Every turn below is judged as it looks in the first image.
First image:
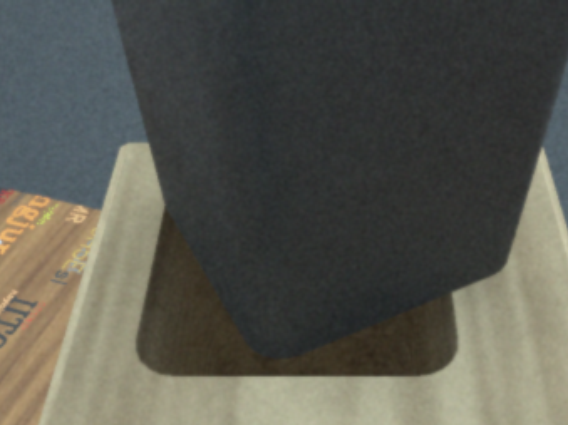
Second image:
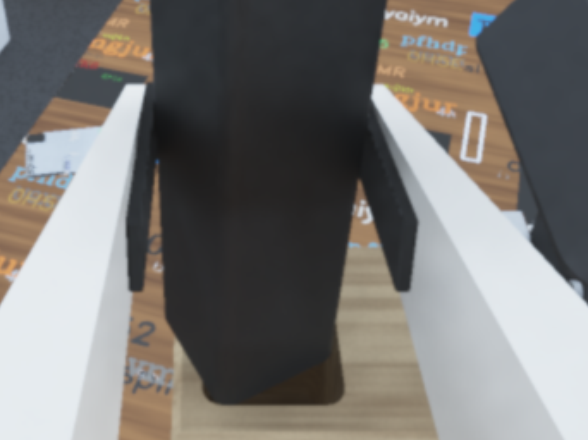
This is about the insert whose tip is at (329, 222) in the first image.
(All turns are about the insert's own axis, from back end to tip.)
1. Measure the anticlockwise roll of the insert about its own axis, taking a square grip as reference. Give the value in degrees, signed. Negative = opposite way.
+28
